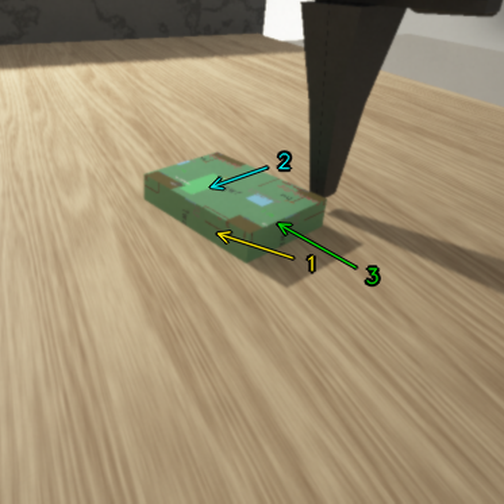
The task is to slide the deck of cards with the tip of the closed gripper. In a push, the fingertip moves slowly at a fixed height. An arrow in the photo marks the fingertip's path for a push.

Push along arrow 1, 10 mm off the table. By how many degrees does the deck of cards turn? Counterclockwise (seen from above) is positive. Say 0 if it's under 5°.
-18
